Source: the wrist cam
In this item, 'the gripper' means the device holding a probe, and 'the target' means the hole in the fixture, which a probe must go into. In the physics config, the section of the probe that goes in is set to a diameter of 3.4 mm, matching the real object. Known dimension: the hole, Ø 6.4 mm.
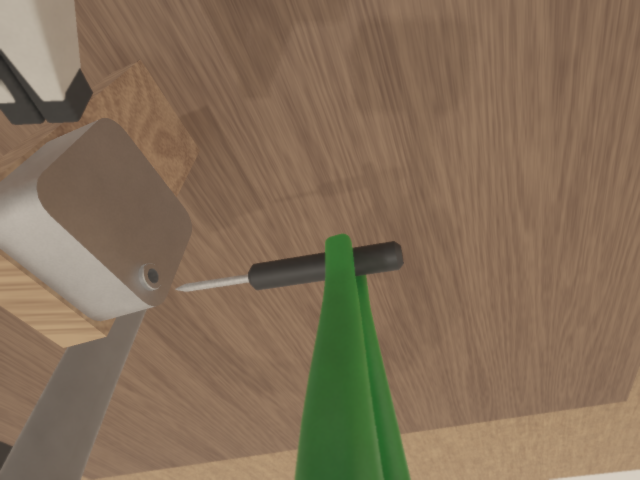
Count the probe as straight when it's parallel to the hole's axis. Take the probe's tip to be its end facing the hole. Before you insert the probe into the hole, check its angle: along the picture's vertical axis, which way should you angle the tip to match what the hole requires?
Down
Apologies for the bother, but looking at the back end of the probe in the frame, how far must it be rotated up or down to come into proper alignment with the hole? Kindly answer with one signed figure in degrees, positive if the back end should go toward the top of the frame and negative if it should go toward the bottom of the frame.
+6°
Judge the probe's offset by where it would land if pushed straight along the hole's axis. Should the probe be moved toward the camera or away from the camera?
toward the camera
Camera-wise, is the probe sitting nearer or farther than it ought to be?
farther
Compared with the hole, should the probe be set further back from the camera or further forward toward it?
Further forward
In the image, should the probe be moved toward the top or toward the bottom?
Top
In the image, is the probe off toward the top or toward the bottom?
Bottom
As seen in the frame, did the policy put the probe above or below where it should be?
Below
